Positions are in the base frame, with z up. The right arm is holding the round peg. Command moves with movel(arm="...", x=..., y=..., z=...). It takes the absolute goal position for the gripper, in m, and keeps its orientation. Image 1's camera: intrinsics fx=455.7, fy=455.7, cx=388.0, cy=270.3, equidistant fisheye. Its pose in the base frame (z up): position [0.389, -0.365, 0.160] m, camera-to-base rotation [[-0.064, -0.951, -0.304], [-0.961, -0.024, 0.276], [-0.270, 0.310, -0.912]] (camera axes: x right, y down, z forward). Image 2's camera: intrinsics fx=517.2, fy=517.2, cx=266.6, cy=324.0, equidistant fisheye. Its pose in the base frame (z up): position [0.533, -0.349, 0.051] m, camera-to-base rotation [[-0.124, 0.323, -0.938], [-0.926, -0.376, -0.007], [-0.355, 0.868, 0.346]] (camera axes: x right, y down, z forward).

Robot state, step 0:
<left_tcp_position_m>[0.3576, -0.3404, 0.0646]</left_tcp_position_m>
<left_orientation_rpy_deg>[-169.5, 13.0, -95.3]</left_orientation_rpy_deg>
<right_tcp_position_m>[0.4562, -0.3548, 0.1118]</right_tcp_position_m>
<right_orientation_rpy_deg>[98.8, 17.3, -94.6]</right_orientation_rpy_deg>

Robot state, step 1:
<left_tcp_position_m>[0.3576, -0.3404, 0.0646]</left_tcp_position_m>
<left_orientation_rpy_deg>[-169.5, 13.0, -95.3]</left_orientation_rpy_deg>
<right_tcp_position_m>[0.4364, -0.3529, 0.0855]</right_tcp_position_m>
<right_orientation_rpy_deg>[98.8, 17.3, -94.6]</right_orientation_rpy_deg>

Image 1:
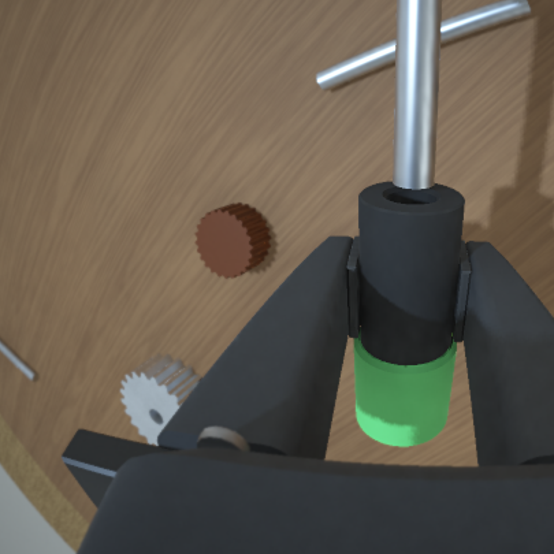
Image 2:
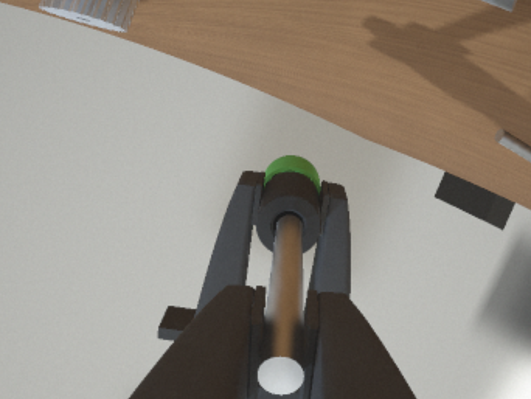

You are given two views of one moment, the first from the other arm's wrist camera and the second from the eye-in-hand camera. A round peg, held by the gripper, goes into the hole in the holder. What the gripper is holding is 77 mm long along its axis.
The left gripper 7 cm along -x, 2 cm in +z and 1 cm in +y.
movel(arm="left", x=0.2876, y=-0.3304, z=0.0846)
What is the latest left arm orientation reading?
[-169.5, 13.0, -95.3]
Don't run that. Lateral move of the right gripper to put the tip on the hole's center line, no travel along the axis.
movel(arm="right", x=0.4363, y=-0.3528, z=0.0861)
